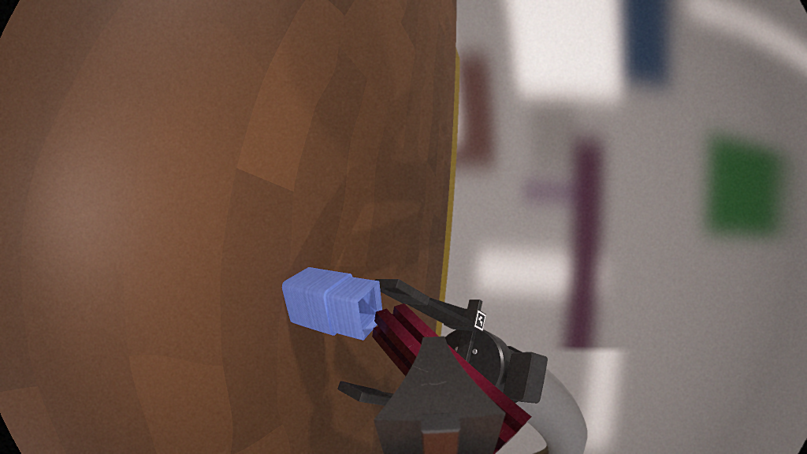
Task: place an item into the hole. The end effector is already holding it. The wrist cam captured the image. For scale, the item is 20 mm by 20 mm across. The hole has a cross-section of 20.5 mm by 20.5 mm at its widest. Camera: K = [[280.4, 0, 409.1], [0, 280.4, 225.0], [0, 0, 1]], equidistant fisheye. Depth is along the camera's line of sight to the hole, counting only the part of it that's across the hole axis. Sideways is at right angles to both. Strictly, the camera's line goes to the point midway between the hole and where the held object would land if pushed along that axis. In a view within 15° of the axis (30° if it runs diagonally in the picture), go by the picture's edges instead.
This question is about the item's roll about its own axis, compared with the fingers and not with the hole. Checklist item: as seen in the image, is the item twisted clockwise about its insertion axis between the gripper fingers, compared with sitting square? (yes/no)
Yes

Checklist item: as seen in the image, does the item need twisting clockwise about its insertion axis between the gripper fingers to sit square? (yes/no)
No

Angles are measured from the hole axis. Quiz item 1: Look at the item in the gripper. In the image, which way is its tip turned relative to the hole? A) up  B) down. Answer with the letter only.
A

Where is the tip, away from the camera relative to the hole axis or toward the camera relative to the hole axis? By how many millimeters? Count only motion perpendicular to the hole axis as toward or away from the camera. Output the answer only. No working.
5.3 mm away

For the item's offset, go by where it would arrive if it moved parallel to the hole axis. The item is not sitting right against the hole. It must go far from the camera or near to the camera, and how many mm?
Near to the camera, by 5.3 mm.

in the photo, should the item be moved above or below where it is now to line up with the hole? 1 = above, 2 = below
1

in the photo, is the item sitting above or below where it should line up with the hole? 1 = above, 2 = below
2

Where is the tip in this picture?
[388, 320]

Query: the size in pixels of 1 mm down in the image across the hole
1.7

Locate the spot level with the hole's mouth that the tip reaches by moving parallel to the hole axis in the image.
[373, 317]

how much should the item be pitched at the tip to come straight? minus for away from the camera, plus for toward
+19°

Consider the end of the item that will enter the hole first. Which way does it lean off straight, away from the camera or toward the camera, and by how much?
Away from the camera, 19°

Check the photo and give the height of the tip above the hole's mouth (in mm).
9.8

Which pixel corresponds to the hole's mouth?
[370, 310]

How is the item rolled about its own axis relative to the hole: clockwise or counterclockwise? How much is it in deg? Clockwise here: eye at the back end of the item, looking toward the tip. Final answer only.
2° clockwise

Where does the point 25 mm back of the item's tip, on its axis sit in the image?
[413, 347]
